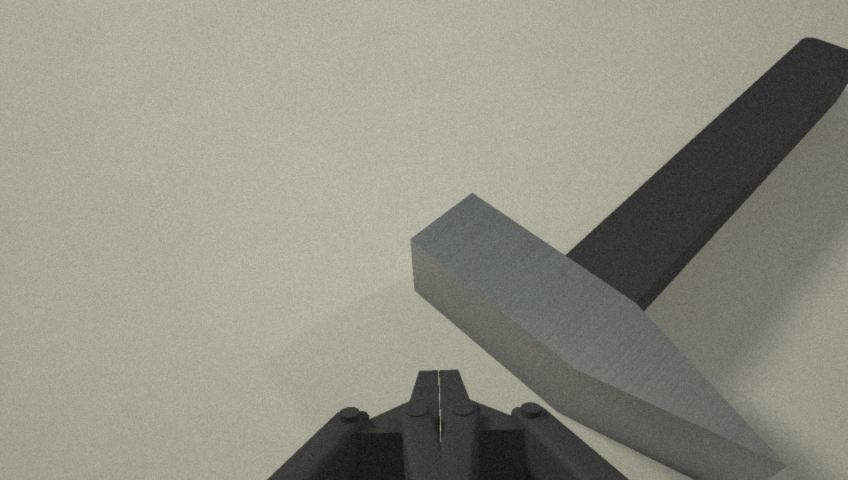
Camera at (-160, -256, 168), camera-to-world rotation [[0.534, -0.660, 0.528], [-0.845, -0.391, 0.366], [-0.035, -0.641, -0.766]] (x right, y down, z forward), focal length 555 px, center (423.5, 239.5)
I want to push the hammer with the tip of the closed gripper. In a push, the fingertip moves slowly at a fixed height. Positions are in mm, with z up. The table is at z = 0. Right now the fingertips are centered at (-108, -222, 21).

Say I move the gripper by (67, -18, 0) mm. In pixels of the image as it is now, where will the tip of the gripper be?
(594, 267)

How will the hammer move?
It slides along with almost no turn.
